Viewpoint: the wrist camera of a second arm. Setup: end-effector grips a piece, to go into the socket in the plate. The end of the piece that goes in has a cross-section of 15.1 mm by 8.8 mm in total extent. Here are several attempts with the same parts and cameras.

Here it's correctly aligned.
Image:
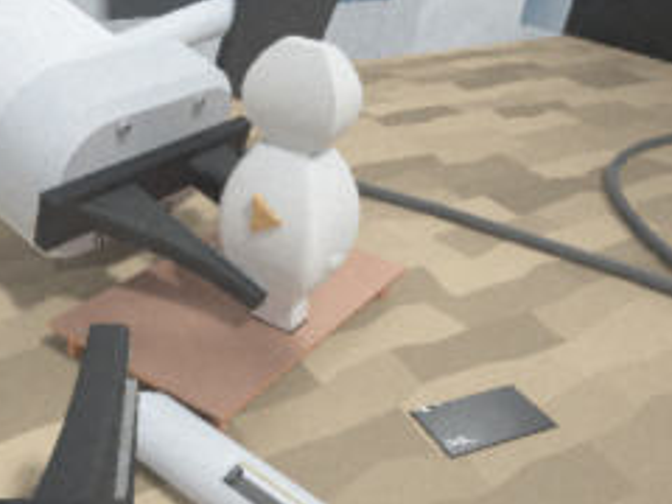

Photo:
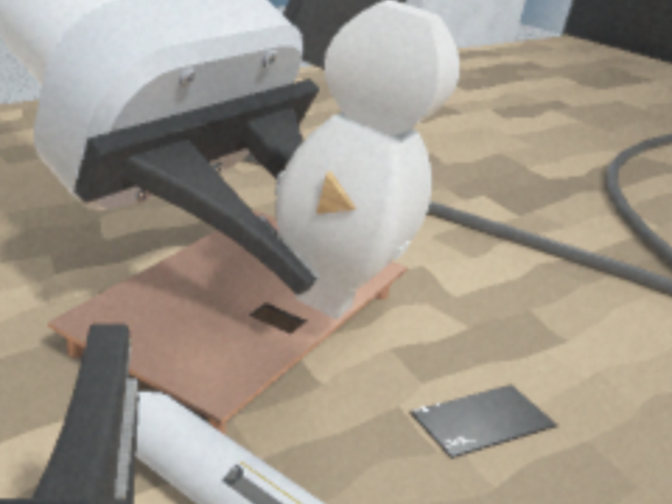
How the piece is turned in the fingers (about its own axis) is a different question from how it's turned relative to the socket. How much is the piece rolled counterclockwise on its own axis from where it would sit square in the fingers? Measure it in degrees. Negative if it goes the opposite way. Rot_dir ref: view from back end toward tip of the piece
7
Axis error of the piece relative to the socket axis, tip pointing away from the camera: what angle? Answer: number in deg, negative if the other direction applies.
3
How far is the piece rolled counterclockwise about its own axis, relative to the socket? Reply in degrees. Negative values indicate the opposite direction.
2
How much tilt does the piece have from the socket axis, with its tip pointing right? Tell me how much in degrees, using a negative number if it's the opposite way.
-6
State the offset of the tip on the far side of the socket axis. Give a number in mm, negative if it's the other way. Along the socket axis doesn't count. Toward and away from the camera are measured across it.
-6.7
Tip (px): [322, 303]
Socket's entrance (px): [277, 318]
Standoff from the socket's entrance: 11.6 mm

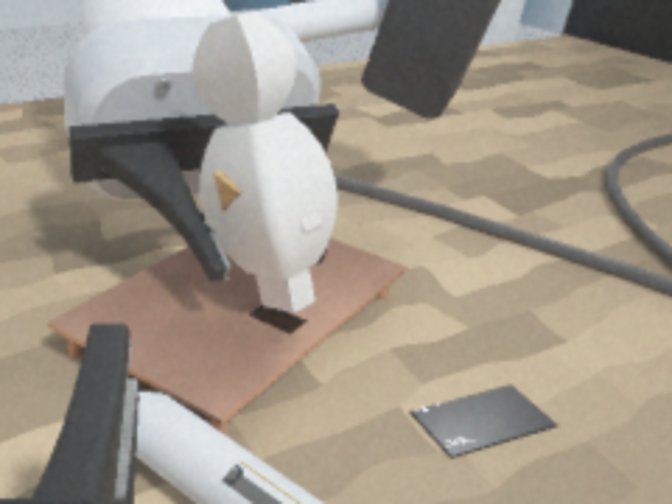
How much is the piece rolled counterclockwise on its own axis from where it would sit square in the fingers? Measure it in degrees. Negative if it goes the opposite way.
15
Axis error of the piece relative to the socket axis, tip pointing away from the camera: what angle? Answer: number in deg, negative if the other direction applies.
-11
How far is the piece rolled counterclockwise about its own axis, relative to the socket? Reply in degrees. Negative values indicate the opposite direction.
-14
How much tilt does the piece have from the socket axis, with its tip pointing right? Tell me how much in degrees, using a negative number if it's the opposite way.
17
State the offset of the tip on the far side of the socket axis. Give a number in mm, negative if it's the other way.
-1.7
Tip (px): [288, 304]
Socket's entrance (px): [277, 318]
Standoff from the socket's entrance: 6.7 mm

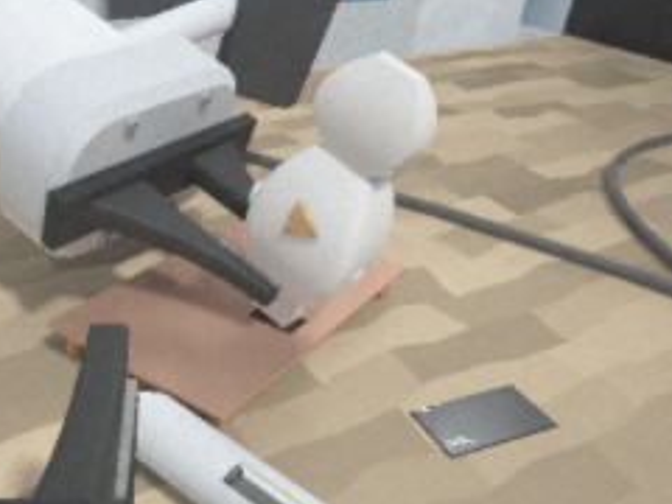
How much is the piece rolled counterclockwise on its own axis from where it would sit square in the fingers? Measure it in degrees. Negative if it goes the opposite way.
-1
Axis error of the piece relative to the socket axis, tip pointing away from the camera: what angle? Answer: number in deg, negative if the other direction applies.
7
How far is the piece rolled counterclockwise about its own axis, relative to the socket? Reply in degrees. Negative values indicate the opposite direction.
0
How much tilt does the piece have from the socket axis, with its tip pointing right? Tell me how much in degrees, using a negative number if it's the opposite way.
-17
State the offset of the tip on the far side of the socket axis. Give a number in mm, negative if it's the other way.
0.9
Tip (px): [273, 309]
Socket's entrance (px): [277, 318]
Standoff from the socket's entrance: 2.6 mm

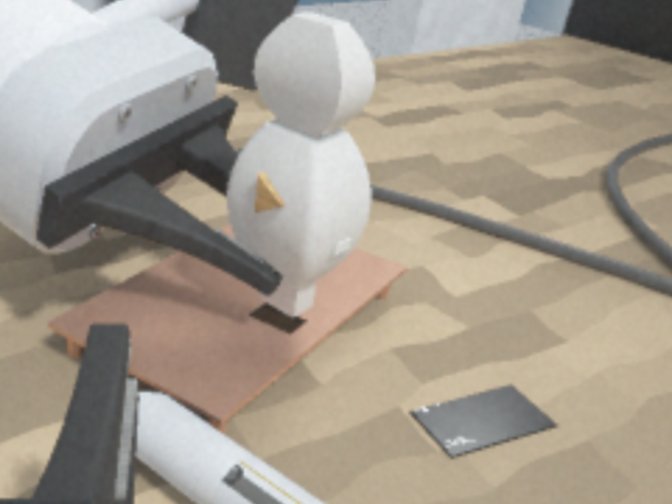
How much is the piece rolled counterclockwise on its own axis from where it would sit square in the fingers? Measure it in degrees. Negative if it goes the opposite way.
-15
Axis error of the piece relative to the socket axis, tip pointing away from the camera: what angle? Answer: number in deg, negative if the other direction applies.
1
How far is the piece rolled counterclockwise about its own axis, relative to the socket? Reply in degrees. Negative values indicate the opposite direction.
-8
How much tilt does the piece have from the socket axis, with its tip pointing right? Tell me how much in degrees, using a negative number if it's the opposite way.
0
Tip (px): [285, 302]
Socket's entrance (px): [277, 318]
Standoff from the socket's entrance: 5.9 mm

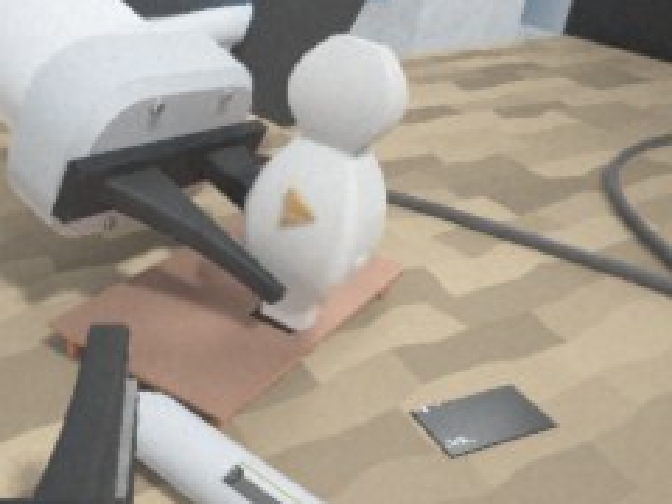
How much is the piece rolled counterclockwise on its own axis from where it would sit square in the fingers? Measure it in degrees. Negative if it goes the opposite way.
0
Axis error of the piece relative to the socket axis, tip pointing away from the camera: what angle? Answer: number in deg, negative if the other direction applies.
-4
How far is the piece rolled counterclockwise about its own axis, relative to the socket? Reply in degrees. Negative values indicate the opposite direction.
3
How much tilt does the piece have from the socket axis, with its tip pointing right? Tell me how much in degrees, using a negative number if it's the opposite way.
-7
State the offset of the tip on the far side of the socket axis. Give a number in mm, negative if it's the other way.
-1.4
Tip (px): [287, 318]
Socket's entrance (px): [277, 318]
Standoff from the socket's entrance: 1.2 mm

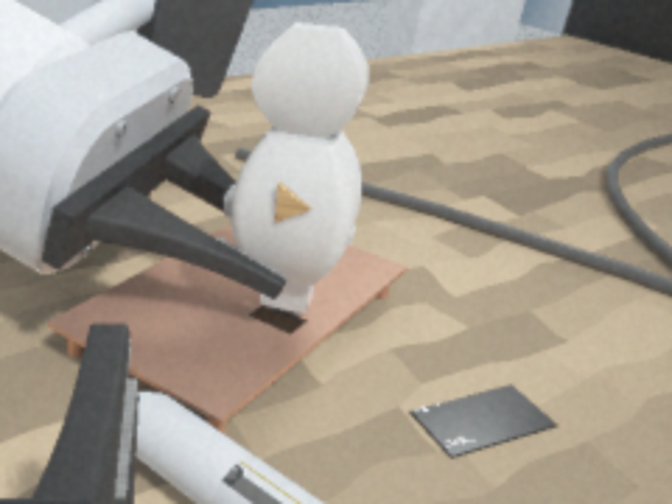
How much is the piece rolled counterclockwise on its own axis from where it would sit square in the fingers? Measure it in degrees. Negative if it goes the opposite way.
4
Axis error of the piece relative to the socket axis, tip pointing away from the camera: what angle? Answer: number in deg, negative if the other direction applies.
0
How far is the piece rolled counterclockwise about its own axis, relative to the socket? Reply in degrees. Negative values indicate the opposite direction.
21
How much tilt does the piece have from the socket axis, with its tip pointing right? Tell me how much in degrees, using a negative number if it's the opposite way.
0
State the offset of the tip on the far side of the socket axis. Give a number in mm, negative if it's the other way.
5.9
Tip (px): [285, 302]
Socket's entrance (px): [277, 318]
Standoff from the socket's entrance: 2.4 mm

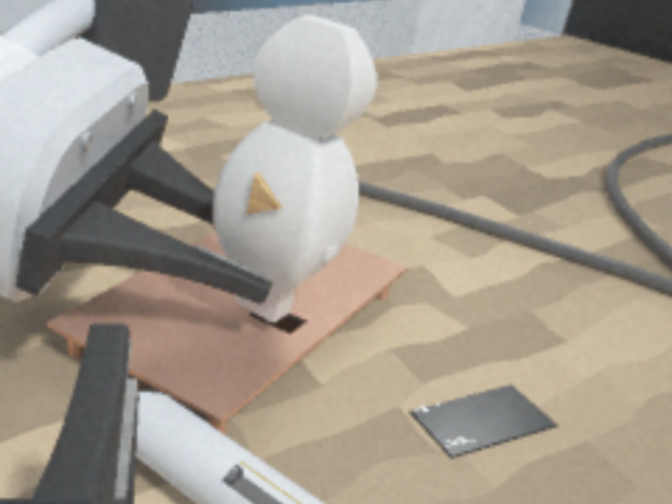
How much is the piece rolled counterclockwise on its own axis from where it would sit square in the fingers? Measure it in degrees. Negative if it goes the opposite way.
-24
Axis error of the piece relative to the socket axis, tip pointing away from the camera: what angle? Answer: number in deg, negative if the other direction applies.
-2
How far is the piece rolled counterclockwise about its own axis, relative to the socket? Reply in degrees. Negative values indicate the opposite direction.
0
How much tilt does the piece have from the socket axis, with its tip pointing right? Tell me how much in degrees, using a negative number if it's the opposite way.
-7
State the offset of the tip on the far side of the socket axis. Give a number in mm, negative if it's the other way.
-3.6
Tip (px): [261, 307]
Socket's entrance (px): [277, 318]
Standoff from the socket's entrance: 5.7 mm
